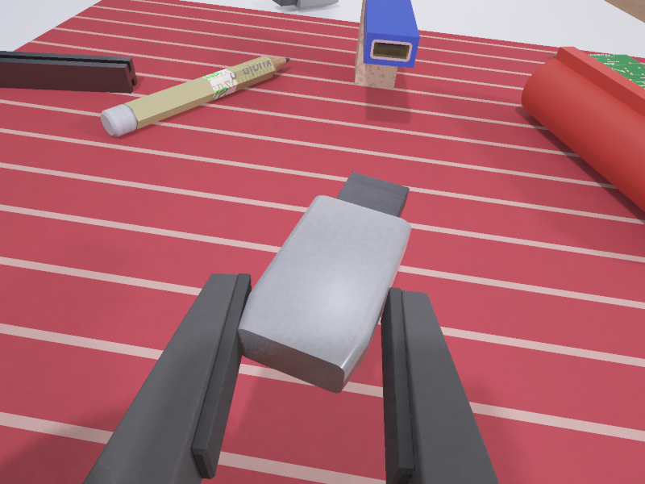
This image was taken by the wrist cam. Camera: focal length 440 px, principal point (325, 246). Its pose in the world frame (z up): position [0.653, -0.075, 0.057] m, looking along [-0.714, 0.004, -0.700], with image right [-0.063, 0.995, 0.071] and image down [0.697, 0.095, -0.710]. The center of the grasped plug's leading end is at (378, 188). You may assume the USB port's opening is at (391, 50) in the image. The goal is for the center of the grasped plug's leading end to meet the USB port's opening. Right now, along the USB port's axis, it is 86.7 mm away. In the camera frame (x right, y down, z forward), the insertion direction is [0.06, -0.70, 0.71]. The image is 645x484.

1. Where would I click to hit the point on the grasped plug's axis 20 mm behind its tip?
(346, 251)

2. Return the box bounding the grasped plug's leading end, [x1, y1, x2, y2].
[349, 170, 410, 205]

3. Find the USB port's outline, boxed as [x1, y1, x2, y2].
[372, 41, 409, 59]

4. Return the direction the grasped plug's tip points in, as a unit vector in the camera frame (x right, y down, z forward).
[0.36, -0.63, 0.68]

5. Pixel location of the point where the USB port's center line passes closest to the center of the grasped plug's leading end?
(409, 208)

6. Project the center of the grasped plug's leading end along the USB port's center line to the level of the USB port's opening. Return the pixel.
(372, 35)

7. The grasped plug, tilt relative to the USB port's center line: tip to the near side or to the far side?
Far side

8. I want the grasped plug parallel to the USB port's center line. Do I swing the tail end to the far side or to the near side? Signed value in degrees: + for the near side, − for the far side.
-5

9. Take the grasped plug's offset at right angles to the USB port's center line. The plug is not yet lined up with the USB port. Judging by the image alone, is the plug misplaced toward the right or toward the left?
Toward the left

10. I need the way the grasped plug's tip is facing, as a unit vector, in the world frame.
[-0.95, 0.31, 0.00]

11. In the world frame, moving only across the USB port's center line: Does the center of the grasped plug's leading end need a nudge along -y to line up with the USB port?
No

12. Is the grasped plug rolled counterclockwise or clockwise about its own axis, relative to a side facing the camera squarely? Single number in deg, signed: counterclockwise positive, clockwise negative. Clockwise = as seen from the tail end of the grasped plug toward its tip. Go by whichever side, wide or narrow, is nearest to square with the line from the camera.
13

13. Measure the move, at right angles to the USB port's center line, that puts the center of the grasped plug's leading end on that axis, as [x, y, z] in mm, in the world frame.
[0.0, 7.0, -4.4]

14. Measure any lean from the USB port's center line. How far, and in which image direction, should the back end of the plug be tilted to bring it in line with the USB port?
17° to the right

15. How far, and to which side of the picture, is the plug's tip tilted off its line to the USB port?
17° to the right

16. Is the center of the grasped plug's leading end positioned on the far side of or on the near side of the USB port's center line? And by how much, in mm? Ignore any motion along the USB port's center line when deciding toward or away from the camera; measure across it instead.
Near side, 6.0 mm

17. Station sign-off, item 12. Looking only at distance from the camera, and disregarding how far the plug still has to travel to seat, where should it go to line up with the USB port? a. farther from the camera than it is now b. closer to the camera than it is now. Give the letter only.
a

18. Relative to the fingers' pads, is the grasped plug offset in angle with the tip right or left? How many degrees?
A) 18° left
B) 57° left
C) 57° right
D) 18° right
D

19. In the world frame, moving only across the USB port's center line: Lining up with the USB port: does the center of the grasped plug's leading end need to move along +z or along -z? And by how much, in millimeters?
-z, 4.4 mm

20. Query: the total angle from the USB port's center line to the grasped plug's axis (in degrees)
18°
